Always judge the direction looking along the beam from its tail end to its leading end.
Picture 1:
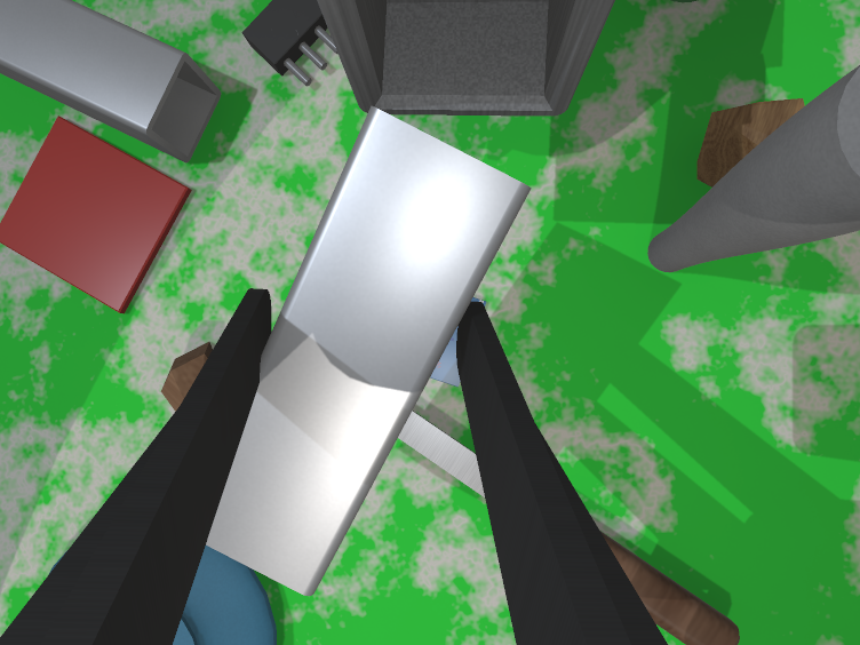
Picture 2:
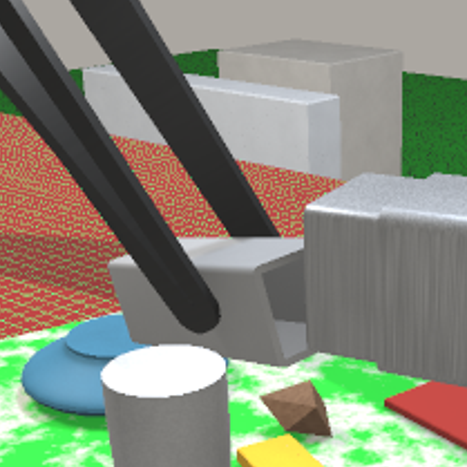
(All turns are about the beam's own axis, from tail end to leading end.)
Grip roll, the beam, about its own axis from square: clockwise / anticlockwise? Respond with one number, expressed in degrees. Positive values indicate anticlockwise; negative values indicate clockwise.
11
